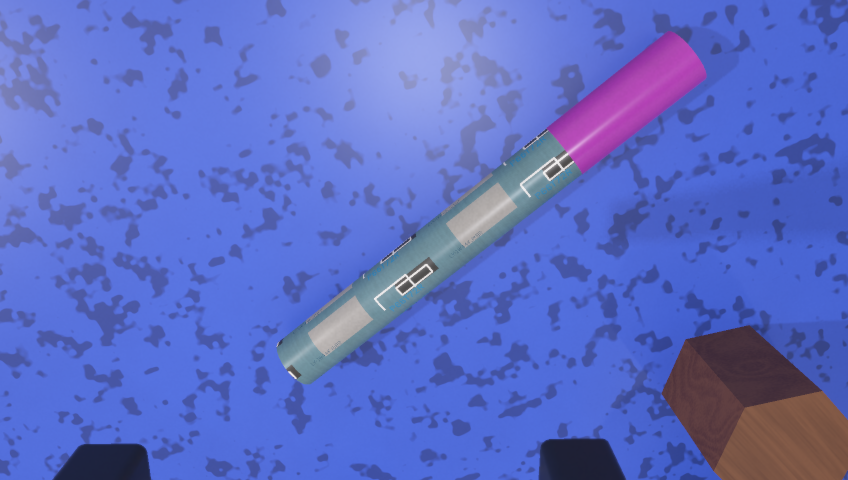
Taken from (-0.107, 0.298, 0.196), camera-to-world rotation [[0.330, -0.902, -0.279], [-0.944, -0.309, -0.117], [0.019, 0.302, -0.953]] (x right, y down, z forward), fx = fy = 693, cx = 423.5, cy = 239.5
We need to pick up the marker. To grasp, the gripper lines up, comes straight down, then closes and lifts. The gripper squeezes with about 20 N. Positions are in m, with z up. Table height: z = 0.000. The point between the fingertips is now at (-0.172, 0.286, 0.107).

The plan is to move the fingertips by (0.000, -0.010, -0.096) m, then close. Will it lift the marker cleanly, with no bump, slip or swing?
No.

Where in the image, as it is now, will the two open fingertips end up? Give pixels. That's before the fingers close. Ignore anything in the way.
(307, 272) and (511, 271)

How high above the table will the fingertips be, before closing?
0.011 m

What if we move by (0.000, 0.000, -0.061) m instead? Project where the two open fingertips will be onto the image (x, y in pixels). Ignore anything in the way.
(245, 312) and (492, 310)
